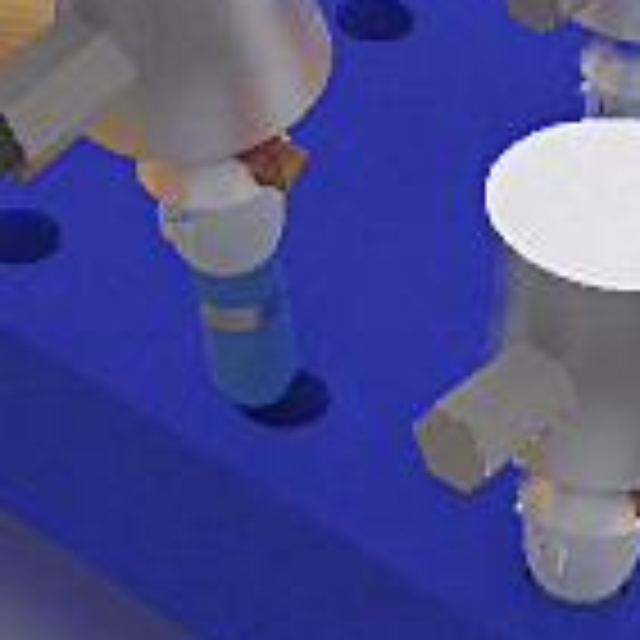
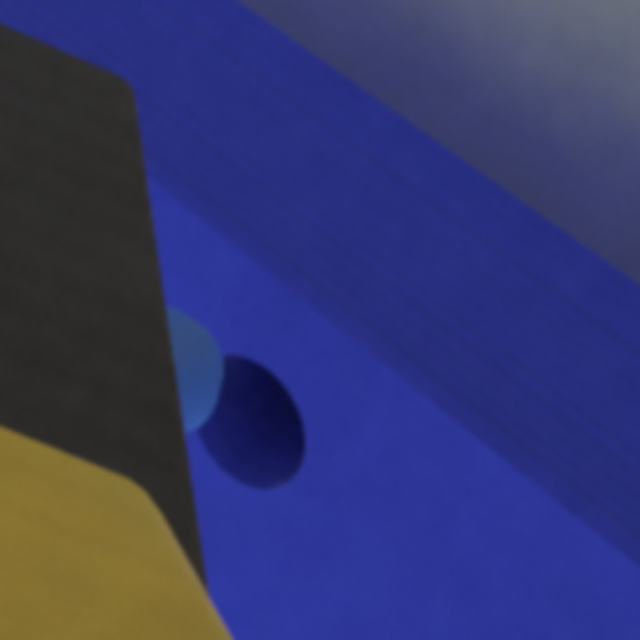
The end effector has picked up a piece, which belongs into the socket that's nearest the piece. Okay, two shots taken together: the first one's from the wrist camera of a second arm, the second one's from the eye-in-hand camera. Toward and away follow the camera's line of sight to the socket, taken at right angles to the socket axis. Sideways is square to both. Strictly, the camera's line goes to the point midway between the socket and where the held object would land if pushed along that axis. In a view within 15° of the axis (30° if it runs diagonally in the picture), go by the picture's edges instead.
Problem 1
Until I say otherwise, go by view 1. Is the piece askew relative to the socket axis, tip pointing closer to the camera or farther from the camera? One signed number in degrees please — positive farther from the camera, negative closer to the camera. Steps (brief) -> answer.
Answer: Tip at (258, 384)
30 mm back along its center line: (210, 144)
If it were straight, that would be at (259, 113)
The difference has a component of 27.4 px closer to the camera
At about 6.81 px/mm, that's 27.4 / 6.81 = 4.0 mm
Its tail end leans asin(4.0 / 30) = 8° that way, so its tip points farther from the camera
=> 8
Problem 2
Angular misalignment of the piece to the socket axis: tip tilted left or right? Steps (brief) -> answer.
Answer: Tip at (258, 384)
30 mm back along its center line: (210, 144)
If it were straight, that would be at (259, 113)
The difference has a component of 48.0 px left
At about 11.6 px/mm, that's 48.0 / 11.6 = 4.1 mm
Its tail end leans asin(4.1 / 30) = 8° that way, so its tip points right
=> Right
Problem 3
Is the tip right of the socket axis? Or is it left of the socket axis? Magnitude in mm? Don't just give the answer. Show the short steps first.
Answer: Tip at (258, 384), socket at (282, 397)
Gap along the axis ≈ 7.1 mm
Pushed straight in, it lands at (257, 440)
Its miss has a component of 24.5 px left
Scale that way ≈ 10.19 px/mm
Offset = 24.5 / 10.19 = 2.4 mm
=> Left, 2.4 mm
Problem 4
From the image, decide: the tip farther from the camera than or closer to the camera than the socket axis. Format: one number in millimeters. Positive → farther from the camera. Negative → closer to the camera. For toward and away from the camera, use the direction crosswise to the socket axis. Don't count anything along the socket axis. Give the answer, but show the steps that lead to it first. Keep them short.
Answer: View 1: tip at (258, 384), socket at (282, 397)
View 2: tip at (185, 361), socket at (247, 422)
Let g be the gap along the axis, d the offset away from view 1's camera, and s the offset to the right in view 1
s ≈ -2.4 mm
In view 1 it looks 1.2 mm out along the axis: 0.77 g + 0.64 d = 1.2
In view 2 it looks -5.2 mm across the axis (down is positive): 0.93 d - 0.38 s = -5.2
Solving: g = 7.0 mm, d = -6.6 mm
=> -6.6
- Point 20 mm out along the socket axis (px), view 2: (56, 537)
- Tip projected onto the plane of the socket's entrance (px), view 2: (249, 326)
